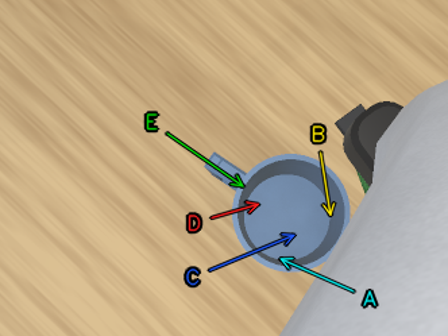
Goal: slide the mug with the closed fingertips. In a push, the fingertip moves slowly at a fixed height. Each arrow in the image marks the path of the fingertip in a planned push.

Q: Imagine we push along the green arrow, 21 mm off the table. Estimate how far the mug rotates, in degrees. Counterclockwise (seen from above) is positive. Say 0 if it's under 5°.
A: 0
